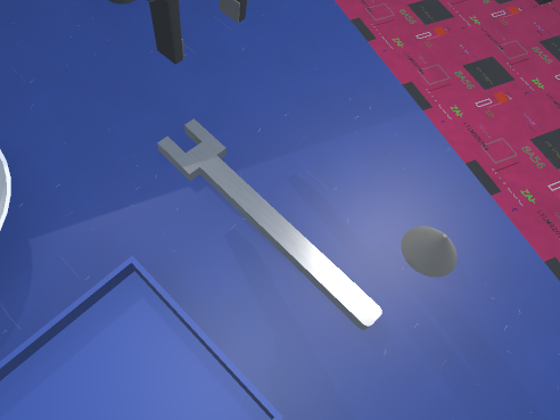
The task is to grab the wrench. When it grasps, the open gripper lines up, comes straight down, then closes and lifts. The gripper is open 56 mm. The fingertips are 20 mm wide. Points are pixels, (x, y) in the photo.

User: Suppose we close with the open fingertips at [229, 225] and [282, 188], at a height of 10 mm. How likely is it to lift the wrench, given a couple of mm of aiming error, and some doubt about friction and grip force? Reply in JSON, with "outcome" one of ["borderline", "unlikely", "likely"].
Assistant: {"outcome": "borderline"}
